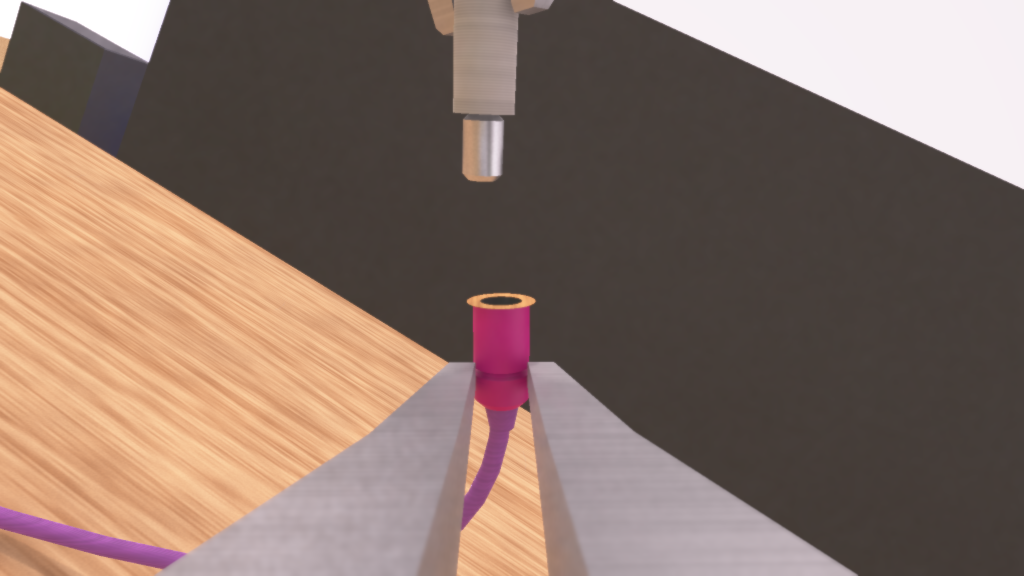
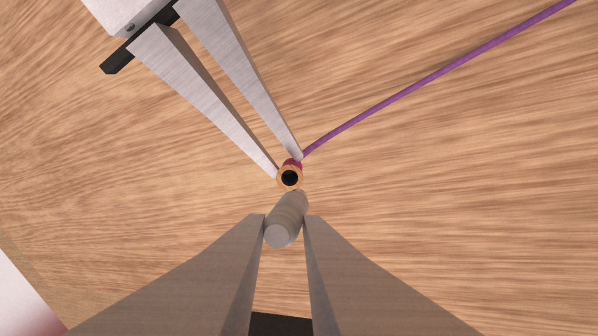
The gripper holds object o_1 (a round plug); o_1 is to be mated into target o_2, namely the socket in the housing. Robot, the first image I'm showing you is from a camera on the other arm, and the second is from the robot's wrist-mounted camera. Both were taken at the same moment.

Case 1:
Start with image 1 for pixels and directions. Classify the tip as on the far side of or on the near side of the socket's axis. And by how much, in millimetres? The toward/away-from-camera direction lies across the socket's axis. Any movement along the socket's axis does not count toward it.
5 mm to the far side
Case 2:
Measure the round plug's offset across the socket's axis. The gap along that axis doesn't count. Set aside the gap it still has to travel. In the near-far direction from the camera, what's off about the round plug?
It's too far from the camera.
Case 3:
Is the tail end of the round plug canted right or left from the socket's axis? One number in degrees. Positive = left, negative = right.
-2.2
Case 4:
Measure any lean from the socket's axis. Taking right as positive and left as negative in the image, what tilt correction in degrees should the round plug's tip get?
2.2°
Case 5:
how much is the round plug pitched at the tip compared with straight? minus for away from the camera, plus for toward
-6.7°
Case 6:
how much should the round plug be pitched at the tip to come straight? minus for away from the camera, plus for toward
+6.7°
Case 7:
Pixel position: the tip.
(482, 179)
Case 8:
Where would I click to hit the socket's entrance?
(501, 300)
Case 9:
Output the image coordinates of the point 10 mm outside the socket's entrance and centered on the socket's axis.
(500, 256)
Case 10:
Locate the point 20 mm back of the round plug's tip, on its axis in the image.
(484, 83)
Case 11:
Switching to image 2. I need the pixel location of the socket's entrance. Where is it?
(289, 178)
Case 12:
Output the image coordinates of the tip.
(298, 196)
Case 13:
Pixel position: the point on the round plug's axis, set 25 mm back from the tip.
(289, 212)
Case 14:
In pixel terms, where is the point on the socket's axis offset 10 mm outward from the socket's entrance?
(288, 183)
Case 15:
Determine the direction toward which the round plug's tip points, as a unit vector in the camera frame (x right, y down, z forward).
[0.15, -0.20, 0.97]
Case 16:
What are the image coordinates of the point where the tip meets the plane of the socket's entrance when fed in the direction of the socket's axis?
(300, 181)
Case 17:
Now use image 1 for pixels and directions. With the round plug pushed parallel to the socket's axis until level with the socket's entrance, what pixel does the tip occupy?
(483, 296)
